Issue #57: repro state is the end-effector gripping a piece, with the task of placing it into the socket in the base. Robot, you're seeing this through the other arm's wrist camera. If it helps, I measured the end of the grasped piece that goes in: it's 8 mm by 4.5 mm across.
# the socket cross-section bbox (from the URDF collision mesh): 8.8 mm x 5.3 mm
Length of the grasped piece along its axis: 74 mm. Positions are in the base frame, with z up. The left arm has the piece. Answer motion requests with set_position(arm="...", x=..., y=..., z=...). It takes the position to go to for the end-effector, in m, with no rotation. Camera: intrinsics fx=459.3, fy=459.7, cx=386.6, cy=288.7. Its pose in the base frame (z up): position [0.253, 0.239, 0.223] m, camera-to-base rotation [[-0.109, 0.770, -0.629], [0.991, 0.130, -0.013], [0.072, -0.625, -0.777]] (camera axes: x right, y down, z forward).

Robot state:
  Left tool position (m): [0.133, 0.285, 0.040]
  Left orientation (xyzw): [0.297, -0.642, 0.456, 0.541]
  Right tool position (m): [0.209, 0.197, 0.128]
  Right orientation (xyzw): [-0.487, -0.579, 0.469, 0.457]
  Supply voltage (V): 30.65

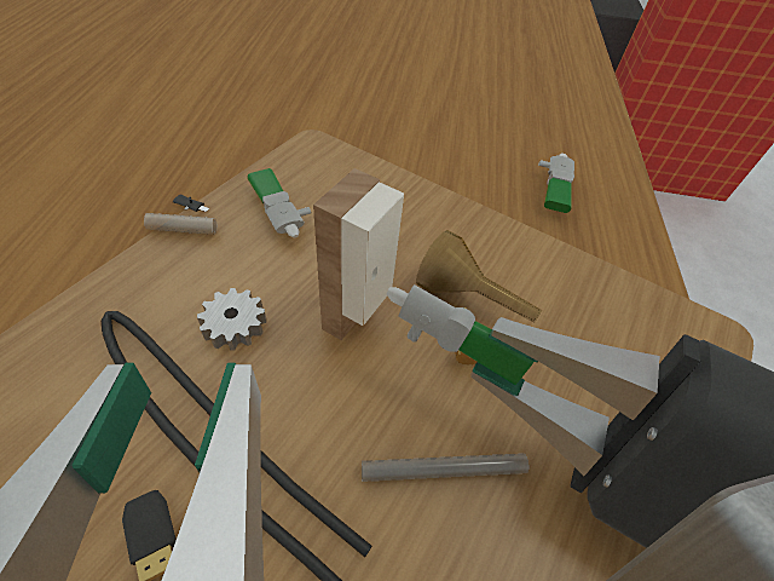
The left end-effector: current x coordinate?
0.133 m

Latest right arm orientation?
[-0.487, -0.579, 0.469, 0.457]

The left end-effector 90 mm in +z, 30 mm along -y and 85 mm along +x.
set_position(arm="left", x=0.218, y=0.255, z=0.130)
